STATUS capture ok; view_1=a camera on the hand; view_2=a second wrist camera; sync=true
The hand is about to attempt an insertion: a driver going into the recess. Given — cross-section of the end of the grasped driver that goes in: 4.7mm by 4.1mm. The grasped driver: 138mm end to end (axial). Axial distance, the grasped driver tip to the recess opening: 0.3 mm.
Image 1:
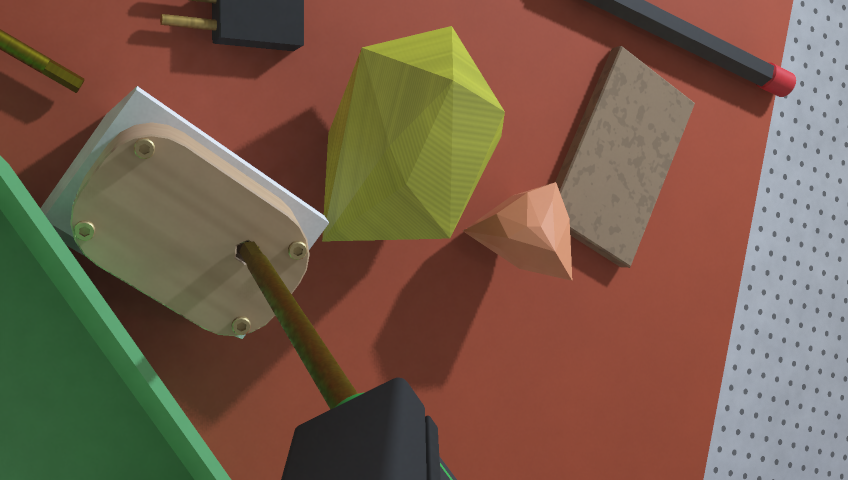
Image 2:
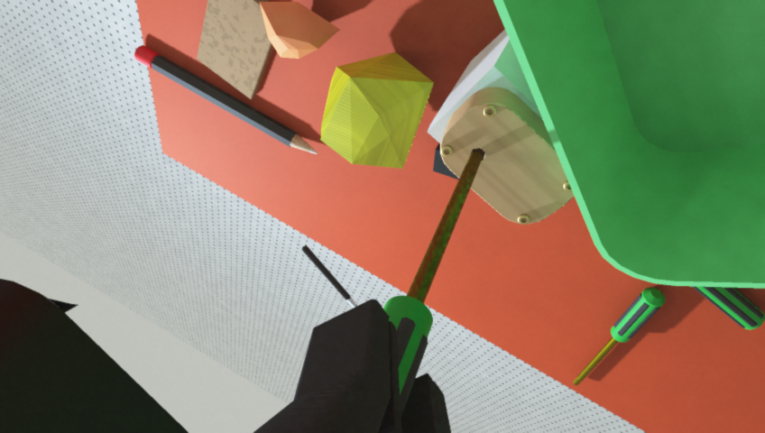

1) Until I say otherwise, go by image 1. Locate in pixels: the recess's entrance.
[246, 252]
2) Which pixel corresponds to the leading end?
[249, 249]
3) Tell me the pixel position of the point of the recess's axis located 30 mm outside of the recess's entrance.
[260, 297]
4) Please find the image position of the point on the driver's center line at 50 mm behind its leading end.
[300, 332]
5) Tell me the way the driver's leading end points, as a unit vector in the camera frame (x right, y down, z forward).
[-0.35, -0.28, 0.90]
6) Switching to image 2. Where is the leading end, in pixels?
[476, 156]
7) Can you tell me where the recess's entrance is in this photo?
[478, 154]
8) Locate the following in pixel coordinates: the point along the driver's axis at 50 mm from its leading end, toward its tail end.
[444, 230]
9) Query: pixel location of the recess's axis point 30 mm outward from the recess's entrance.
[469, 196]
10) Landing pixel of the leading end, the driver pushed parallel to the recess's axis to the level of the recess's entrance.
[476, 155]
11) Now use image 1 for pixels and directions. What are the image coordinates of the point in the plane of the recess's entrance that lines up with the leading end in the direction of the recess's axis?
[249, 249]
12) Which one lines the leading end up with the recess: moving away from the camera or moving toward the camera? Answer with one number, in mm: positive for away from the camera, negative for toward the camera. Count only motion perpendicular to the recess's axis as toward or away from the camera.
0
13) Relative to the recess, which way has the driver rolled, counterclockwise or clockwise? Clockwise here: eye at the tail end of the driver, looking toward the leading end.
clockwise
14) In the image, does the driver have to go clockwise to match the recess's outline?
No.
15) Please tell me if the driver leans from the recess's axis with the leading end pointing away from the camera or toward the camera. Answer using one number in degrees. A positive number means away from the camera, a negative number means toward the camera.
-2
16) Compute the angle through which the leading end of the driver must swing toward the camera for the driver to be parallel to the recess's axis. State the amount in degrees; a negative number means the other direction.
-2
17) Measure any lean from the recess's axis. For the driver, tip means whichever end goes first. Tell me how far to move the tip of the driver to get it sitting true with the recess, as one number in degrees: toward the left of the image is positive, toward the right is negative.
-5°
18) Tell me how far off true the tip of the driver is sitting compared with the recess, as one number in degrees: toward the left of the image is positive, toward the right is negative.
5°
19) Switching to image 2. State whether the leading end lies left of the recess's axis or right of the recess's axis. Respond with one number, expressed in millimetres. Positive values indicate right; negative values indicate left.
-1
